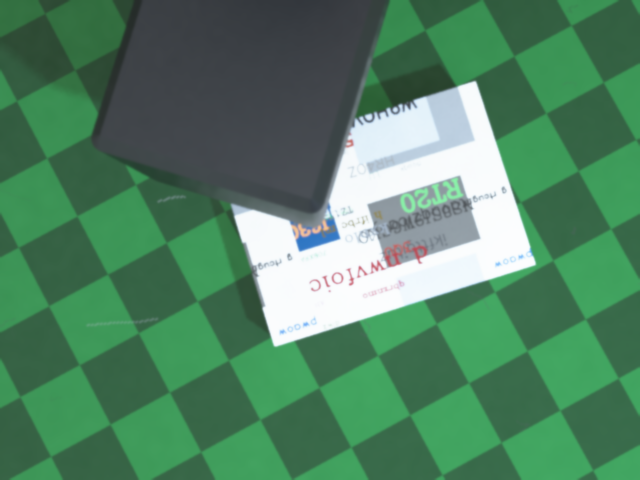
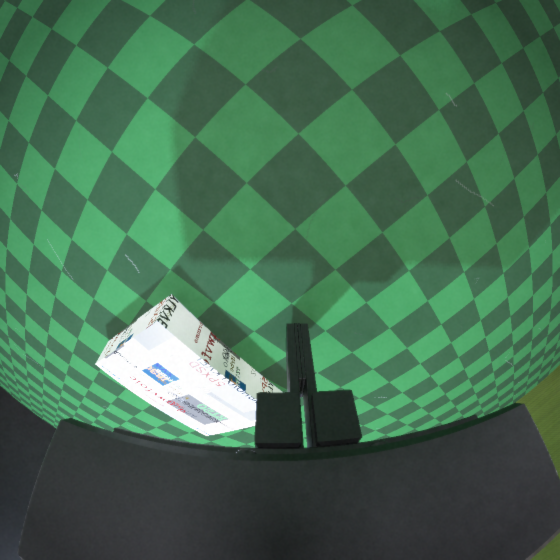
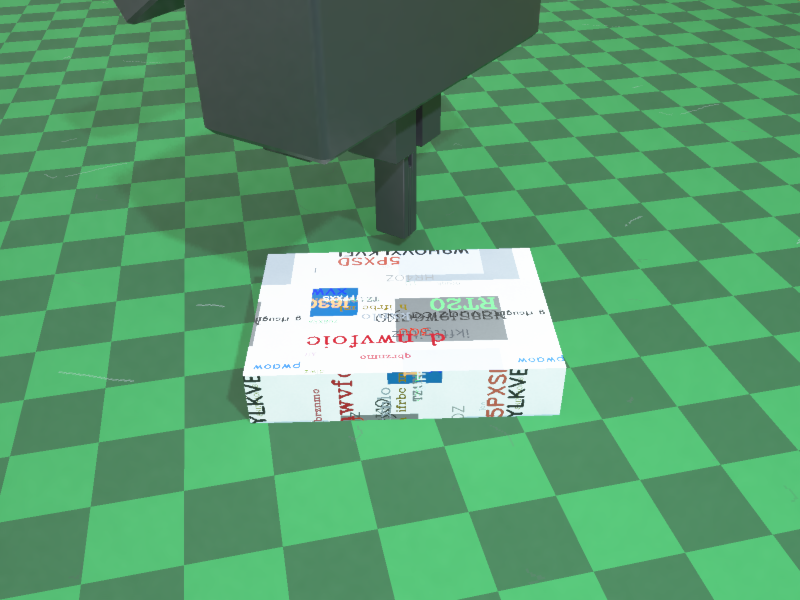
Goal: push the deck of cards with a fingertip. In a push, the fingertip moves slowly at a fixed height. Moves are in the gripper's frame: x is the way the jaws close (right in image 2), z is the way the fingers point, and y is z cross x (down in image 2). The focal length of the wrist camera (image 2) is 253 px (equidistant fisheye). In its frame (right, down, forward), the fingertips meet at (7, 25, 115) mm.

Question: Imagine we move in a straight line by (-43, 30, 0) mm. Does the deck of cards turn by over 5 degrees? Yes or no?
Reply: No
